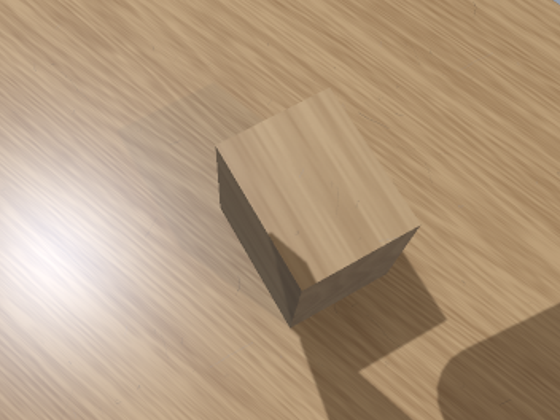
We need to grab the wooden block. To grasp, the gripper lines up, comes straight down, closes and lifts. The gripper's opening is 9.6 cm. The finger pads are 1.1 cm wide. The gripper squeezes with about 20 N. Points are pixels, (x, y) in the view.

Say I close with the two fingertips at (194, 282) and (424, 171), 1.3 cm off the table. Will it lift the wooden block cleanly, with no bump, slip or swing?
Yes
